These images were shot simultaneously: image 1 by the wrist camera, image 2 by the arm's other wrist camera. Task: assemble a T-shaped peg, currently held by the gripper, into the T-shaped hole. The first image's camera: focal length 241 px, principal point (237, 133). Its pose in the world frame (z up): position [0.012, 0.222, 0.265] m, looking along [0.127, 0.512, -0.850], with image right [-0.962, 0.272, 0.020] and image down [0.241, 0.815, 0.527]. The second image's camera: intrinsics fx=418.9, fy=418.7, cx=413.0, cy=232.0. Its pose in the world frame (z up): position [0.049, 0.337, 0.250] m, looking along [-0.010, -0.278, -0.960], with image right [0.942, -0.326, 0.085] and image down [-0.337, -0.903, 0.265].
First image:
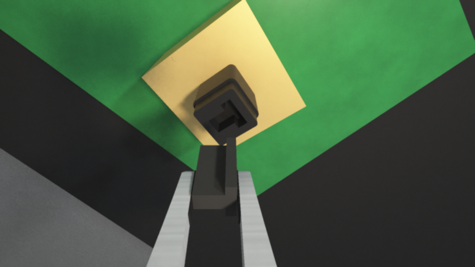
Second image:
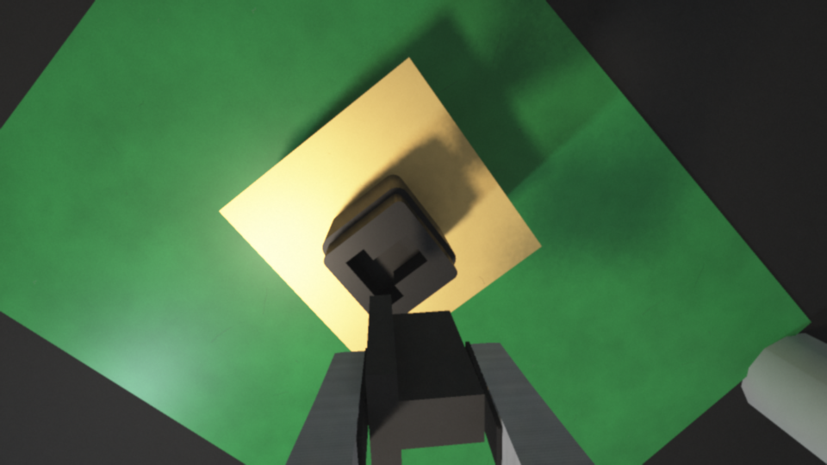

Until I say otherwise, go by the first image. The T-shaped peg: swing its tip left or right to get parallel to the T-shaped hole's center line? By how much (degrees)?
0°
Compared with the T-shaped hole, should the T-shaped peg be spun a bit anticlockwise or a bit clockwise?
anticlockwise
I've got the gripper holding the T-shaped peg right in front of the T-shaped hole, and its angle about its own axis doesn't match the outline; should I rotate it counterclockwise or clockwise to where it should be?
Rotate it 35° counterclockwise.
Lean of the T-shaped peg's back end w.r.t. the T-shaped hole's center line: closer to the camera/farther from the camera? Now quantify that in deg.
farther, 3°
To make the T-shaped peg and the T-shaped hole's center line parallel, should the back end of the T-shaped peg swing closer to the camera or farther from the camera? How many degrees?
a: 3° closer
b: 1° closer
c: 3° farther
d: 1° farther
a
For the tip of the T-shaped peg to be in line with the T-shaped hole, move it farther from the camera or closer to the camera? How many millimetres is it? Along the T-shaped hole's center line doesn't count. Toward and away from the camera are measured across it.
farther, 1 mm
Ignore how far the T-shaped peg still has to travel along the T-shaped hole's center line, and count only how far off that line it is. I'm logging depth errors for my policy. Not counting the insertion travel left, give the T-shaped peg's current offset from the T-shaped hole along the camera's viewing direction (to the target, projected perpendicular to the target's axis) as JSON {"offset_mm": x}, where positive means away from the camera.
{"offset_mm": -1}
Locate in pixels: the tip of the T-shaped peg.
(218, 151)
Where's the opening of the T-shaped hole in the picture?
(225, 119)
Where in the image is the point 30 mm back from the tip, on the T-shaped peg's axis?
(215, 197)
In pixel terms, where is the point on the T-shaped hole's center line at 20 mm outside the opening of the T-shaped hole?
(225, 135)
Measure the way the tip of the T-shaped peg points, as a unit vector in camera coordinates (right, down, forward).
[-0.02, -0.57, 0.82]
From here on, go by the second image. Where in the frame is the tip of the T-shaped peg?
(411, 330)
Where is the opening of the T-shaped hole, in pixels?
(391, 267)
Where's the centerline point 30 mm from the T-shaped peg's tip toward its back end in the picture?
(425, 413)
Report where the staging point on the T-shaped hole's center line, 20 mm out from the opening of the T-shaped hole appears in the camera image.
(394, 293)
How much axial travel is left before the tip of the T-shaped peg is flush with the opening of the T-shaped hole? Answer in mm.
38 mm
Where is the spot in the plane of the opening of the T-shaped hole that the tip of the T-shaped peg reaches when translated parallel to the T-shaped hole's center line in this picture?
(401, 271)
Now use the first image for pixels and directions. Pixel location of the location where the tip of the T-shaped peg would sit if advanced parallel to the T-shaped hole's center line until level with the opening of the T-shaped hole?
(221, 117)
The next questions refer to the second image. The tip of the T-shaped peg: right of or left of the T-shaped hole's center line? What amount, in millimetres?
right, 3 mm
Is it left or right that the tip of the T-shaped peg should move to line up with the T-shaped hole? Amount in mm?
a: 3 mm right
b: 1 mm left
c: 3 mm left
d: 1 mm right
c
